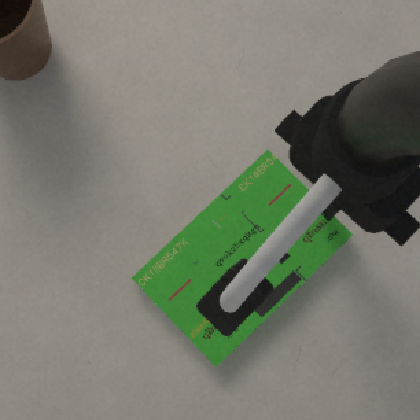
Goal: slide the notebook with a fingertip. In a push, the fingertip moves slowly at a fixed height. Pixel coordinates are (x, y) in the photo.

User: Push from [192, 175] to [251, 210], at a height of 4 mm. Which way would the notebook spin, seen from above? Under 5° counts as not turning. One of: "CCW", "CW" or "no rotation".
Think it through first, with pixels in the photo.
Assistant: In the photo, it goes mostly right.
The center of mass is at [242, 257].
The push's line passes above the center of mass.
Pushing right, above the center of mass, turns it clockwise.
Answer: CW
